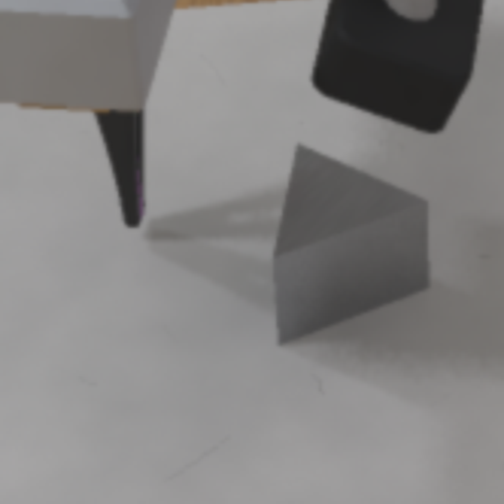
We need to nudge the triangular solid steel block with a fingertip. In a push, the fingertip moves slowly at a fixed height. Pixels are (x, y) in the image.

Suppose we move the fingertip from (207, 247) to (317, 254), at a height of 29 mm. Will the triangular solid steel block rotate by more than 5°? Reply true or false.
true
